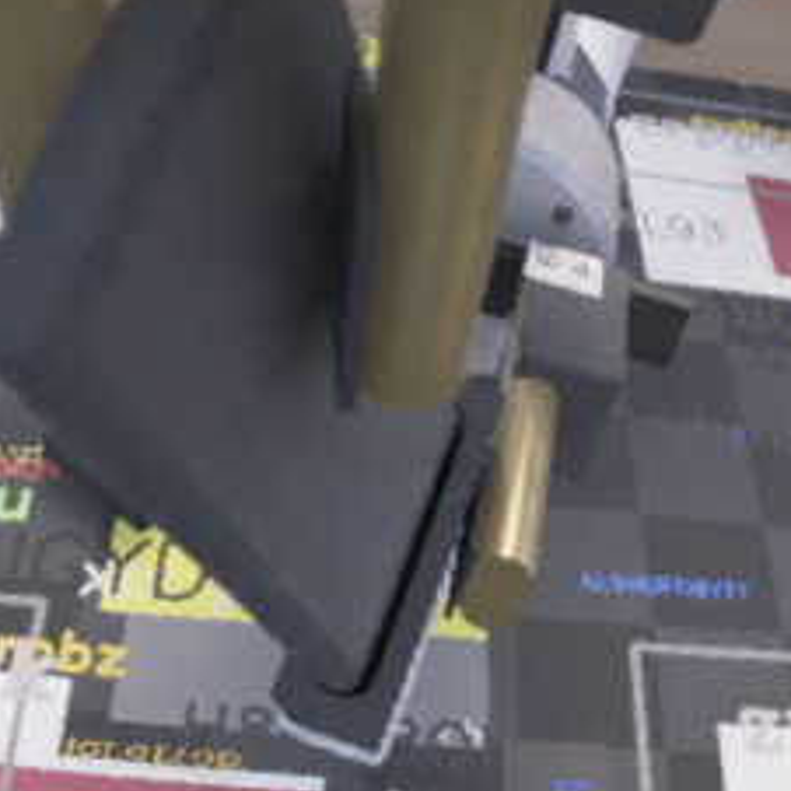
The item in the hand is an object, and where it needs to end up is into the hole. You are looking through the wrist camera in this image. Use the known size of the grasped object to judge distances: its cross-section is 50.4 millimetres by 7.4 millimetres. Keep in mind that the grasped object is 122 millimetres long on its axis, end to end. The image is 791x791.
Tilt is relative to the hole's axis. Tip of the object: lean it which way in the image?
Left
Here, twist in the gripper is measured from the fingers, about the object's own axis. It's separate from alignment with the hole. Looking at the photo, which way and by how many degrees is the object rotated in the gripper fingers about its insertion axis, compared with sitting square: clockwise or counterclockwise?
clockwise, 22.0°
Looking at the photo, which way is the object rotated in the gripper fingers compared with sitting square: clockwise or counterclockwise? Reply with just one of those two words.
clockwise
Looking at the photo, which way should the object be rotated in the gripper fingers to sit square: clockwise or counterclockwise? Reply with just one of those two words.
counterclockwise
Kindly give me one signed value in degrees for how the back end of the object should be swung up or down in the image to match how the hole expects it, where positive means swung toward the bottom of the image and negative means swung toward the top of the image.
+4.6°
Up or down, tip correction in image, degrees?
Up 4.6°
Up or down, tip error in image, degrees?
Down 4.6°
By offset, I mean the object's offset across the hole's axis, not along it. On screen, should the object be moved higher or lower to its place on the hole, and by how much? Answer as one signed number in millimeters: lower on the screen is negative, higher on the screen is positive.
+1.4 mm
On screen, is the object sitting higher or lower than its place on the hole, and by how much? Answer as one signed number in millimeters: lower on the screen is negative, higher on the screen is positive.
-1.4 mm
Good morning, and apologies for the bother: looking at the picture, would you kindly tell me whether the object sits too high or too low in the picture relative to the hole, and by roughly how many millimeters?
Too low, by 1.4 mm
